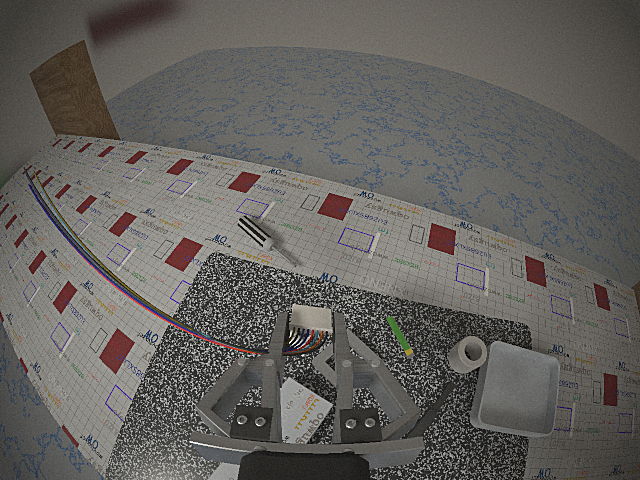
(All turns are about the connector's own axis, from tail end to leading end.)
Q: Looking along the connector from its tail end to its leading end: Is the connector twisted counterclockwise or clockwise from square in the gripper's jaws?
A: clockwise
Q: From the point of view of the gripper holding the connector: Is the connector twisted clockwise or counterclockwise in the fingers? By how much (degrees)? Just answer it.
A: clockwise, 9 degrees
